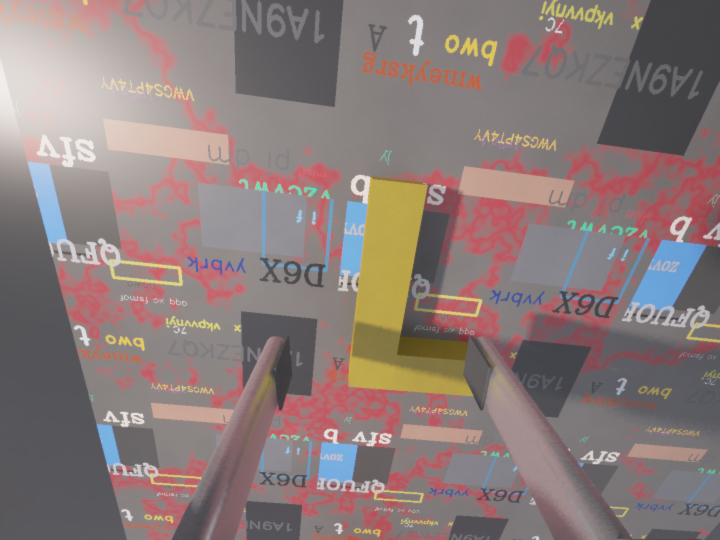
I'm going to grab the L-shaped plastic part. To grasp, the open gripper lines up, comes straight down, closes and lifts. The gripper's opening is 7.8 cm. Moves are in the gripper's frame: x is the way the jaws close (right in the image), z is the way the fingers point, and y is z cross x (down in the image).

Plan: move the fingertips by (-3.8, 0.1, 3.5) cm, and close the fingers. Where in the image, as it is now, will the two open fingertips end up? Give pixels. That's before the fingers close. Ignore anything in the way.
(234, 317) and (375, 317)

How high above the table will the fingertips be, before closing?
0.9 cm

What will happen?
A finger hits the L-shaped plastic part on the way in.
